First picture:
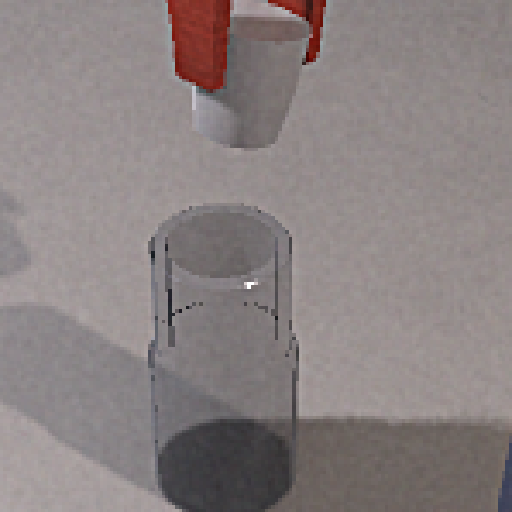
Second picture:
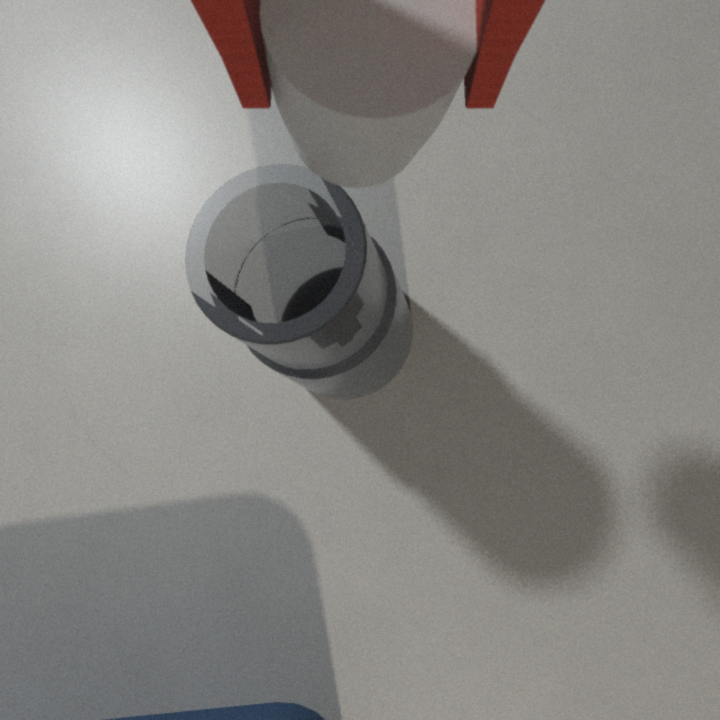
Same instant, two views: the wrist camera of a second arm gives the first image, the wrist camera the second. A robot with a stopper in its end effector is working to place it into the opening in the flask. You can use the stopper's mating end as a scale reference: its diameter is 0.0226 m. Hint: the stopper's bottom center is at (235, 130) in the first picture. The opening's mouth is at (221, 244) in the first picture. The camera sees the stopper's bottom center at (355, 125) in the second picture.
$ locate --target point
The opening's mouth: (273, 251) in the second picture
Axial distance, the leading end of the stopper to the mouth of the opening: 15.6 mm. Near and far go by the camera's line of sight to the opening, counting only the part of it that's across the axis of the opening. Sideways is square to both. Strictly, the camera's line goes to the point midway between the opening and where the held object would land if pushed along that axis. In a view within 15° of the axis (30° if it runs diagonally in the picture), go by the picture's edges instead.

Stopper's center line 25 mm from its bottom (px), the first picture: (254, 21)
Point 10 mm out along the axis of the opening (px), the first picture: (220, 205)
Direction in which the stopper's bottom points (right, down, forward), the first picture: [-0.18, 0.88, 0.43]
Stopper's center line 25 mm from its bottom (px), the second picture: (371, 17)
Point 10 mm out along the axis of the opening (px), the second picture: (255, 231)
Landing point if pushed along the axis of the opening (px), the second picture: (370, 170)
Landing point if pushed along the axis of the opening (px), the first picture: (236, 189)
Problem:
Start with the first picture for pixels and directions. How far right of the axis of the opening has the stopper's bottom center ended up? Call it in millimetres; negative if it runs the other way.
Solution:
+3.5
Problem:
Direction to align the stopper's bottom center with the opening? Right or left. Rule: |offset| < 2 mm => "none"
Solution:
Left
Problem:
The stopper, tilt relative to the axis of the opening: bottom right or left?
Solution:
Left
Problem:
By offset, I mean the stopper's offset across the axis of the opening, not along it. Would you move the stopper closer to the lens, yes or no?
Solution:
Yes
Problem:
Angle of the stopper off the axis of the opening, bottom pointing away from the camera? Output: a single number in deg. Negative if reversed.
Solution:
-9
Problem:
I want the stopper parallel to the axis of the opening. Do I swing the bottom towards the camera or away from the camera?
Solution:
Away
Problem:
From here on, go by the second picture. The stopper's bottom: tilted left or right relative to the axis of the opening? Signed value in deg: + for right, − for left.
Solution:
-12
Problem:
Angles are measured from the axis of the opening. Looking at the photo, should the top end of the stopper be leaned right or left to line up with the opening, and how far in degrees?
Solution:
Left, 12°
